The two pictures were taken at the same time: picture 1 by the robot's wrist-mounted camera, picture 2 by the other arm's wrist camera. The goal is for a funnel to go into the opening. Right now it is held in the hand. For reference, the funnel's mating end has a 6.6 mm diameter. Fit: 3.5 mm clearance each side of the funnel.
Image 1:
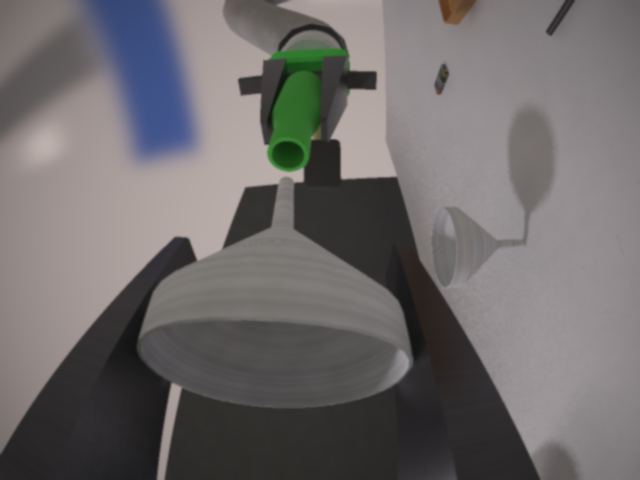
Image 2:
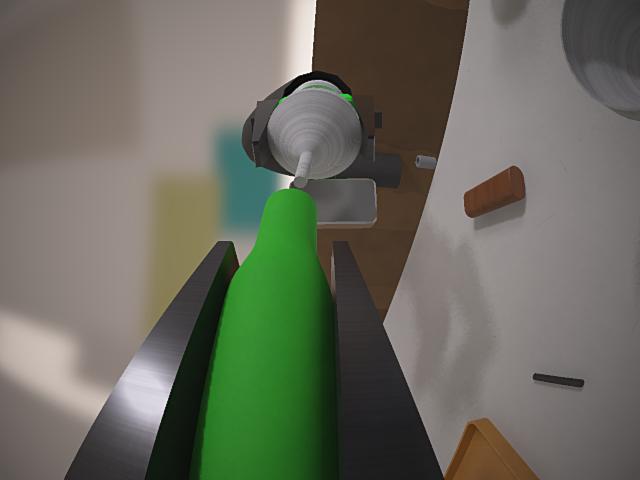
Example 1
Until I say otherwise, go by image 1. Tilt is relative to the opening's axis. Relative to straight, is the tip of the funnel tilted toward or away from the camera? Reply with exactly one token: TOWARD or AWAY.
AWAY

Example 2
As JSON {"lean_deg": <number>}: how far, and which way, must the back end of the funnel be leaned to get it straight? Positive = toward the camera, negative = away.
{"lean_deg": -4}

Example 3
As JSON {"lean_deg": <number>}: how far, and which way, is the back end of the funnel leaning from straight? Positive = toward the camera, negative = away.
{"lean_deg": 4}

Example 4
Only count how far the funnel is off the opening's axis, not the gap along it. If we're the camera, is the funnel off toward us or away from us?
toward us

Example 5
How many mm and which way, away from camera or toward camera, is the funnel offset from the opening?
1.0 mm toward the camera.

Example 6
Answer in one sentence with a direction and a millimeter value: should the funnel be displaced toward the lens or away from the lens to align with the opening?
It should be displaced 1.0 mm away from the lens.

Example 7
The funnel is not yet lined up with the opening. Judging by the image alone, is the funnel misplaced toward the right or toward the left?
Toward the right

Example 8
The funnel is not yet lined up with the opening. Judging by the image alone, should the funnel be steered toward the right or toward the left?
Toward the left

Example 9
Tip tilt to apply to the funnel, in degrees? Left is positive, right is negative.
-3°

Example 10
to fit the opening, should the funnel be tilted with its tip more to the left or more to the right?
right

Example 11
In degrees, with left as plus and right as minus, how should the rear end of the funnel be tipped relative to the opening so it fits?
+3°
